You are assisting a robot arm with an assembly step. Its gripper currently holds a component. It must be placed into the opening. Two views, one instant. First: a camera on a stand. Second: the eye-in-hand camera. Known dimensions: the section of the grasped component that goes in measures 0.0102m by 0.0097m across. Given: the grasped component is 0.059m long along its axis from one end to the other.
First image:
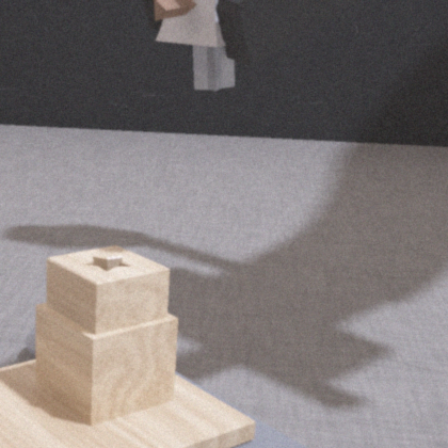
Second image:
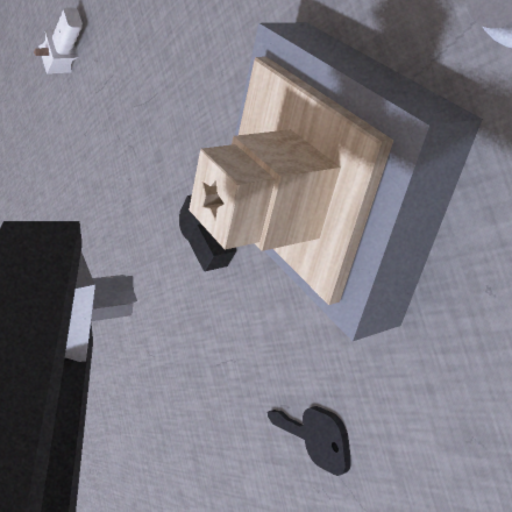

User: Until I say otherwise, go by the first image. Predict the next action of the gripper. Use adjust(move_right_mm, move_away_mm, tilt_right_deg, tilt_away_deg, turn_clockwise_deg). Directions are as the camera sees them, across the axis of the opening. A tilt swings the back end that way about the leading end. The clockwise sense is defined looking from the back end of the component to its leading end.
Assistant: adjust(-24.8, -20.0, 6, 5, 0)

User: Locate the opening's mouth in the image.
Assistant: (107, 262)

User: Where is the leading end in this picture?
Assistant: (213, 87)

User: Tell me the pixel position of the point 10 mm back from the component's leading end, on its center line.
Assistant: (212, 47)

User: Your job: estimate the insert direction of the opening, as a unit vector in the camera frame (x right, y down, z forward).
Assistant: [-0.02, 0.95, 0.32]

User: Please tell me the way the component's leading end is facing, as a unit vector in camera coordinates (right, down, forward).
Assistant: [0.09, 0.92, 0.39]

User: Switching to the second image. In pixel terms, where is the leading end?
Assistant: (130, 292)

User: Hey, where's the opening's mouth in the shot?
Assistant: (211, 198)

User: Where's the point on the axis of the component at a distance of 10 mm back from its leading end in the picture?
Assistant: (89, 298)

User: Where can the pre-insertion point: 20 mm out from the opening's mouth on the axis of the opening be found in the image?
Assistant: (153, 208)

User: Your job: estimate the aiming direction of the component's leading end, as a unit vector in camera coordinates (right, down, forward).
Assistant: [0.92, -0.04, 0.39]

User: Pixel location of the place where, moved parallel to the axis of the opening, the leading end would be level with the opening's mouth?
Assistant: (271, 260)

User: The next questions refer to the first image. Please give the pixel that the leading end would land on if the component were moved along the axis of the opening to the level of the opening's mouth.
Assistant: (203, 244)
